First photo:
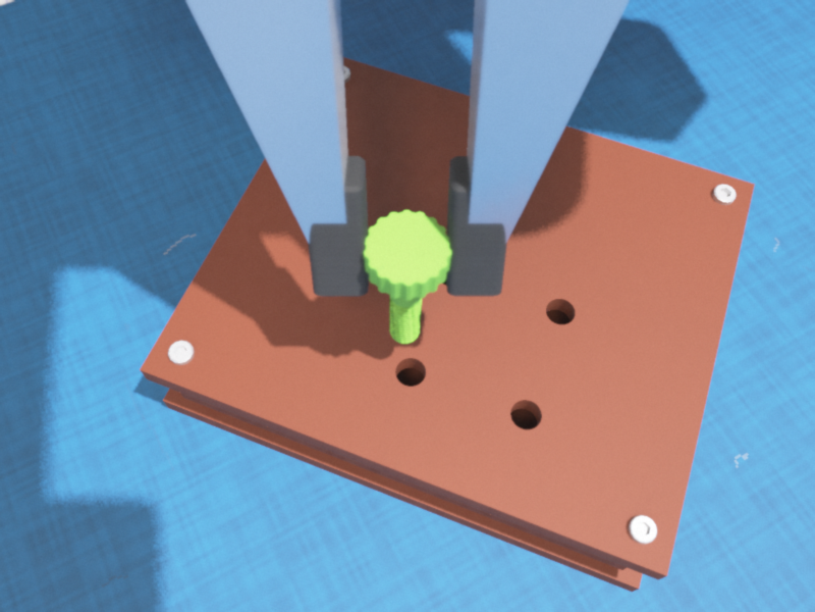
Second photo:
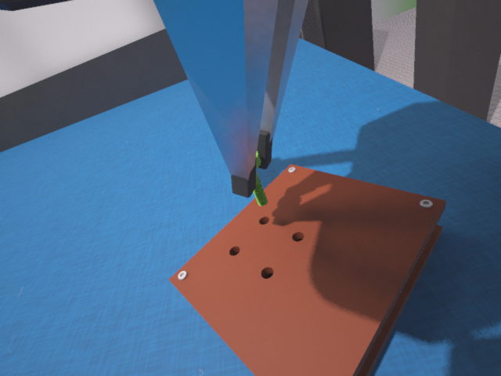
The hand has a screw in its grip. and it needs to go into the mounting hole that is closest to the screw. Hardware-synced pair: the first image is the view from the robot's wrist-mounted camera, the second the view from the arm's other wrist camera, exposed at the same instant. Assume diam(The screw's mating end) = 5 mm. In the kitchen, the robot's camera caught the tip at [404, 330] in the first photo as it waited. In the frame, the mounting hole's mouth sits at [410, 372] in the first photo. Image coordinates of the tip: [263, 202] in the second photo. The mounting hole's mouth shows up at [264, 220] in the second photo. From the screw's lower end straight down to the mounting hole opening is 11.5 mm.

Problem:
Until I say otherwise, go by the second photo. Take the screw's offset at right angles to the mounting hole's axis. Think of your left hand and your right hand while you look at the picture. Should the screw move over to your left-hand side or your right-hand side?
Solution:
It should move over to the left-hand side.
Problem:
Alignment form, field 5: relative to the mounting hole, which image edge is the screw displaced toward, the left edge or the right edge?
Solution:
Right edge
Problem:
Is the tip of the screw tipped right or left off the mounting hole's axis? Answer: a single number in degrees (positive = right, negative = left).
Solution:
-0.1
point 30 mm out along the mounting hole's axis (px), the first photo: [415, 293]
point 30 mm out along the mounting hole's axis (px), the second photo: [244, 174]
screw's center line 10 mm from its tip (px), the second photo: [256, 187]
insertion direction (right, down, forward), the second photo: [0.32, 0.76, 0.57]
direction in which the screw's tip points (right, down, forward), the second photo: [0.32, 0.76, 0.57]
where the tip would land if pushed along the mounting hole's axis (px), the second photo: [269, 219]
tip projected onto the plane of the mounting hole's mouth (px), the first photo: [403, 357]
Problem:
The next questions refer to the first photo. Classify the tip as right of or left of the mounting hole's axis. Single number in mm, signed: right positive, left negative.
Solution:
-1.4
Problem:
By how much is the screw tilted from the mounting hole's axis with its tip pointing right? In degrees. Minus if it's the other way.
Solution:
0.0
